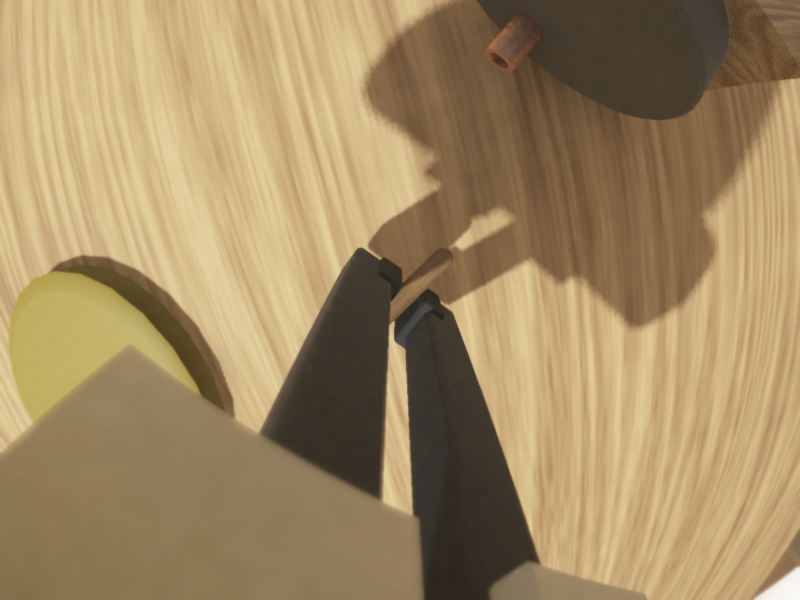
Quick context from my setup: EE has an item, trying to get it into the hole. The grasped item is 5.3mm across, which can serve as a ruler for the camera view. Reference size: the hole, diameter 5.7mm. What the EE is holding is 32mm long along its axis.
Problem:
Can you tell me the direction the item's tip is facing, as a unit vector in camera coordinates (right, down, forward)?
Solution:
[0.69, -0.68, -0.24]
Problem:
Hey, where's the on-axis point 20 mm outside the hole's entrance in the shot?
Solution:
[449, 121]
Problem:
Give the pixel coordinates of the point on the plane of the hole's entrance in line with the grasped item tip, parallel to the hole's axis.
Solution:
[558, 113]
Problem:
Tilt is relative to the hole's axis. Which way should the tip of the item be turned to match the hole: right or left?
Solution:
Left
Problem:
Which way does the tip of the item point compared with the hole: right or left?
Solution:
Right
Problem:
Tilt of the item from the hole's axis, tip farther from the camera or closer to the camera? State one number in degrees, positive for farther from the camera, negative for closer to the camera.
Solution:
0
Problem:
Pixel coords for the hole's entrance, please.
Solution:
[498, 60]
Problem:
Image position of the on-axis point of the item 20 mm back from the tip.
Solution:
[393, 306]
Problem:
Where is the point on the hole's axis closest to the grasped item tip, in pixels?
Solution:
[386, 204]
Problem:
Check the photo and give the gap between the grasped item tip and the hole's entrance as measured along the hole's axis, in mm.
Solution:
44.5 mm
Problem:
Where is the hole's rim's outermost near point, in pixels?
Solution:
[500, 56]
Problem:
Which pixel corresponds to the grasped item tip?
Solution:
[450, 251]
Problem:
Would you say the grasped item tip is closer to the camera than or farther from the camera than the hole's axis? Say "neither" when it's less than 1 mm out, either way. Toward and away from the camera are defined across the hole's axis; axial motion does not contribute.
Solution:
Farther
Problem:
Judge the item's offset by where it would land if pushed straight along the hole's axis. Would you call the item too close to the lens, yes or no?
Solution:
No
